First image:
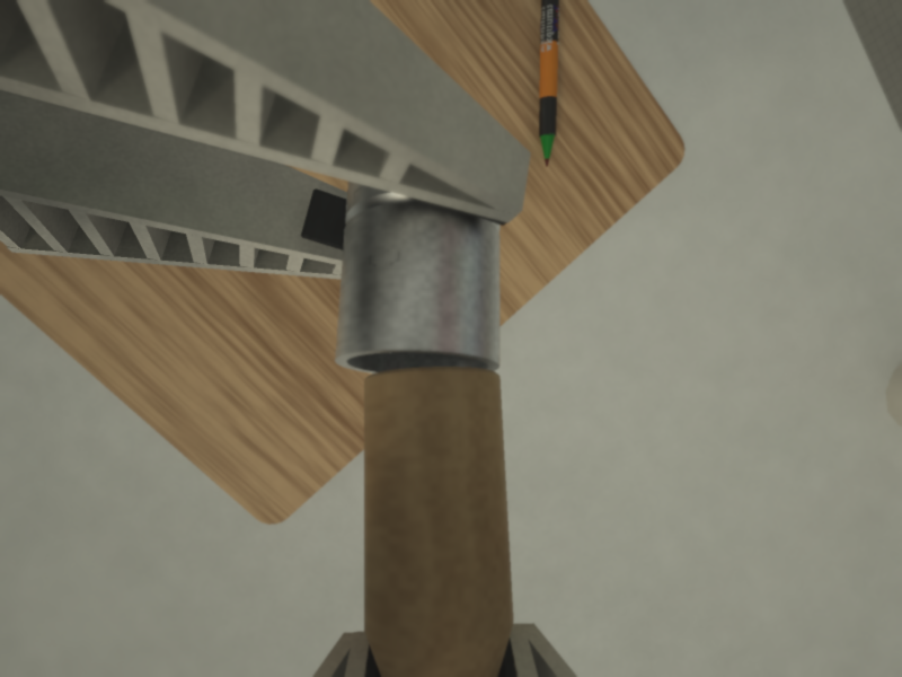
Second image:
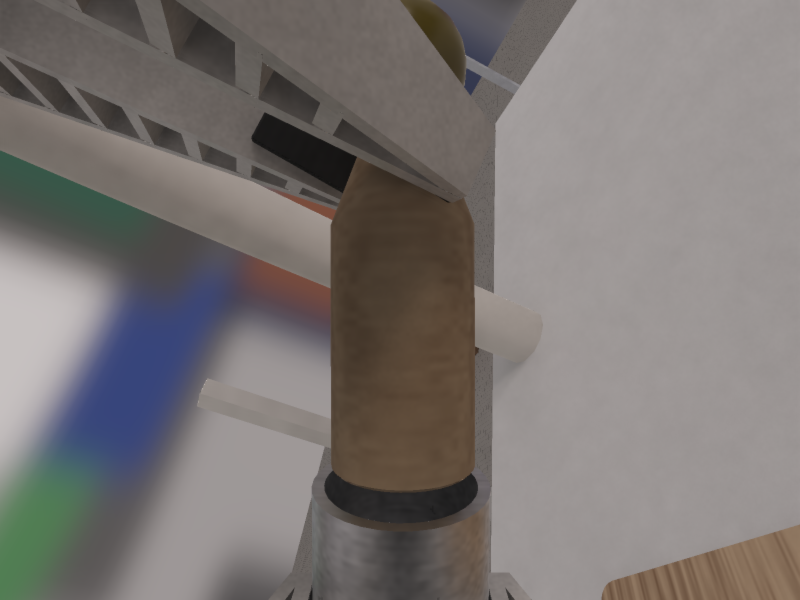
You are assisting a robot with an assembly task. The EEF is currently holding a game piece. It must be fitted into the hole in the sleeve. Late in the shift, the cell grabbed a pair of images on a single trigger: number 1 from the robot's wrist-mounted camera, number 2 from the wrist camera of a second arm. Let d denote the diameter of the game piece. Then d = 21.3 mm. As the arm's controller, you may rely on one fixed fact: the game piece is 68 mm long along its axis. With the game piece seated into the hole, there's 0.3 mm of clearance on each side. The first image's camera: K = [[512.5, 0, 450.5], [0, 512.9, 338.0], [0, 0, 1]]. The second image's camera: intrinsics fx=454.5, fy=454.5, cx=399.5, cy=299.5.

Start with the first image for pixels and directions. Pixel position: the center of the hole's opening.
(418, 365)
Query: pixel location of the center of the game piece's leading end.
(432, 376)
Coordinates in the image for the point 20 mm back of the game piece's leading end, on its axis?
(436, 509)
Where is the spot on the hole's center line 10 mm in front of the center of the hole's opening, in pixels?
(415, 430)
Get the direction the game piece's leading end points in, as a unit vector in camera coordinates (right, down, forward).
[-0.04, -0.98, 0.20]
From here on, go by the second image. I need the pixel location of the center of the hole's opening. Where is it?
(401, 481)
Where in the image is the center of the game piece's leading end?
(403, 463)
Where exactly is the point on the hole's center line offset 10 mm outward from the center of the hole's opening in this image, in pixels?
(401, 413)
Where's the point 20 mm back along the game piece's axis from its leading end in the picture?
(402, 330)
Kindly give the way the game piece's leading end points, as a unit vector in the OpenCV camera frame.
[0.00, 1.00, 0.00]
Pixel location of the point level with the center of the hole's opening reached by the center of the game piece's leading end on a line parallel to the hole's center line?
(402, 473)
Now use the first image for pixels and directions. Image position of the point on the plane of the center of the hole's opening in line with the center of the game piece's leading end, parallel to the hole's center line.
(432, 367)
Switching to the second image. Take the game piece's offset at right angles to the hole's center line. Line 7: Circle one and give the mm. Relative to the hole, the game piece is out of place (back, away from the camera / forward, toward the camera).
Back, away from the camera, 2.5 mm
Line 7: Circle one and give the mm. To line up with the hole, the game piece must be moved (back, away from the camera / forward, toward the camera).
Forward, toward the camera, 2.5 mm
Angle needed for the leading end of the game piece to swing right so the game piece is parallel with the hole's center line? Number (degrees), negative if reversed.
-1
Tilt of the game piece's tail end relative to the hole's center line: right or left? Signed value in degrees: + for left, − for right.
1
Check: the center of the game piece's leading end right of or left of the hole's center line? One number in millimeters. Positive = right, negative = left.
0.3
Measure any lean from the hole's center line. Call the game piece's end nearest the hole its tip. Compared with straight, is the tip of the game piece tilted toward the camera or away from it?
The tip is tilted 3° toward the camera.
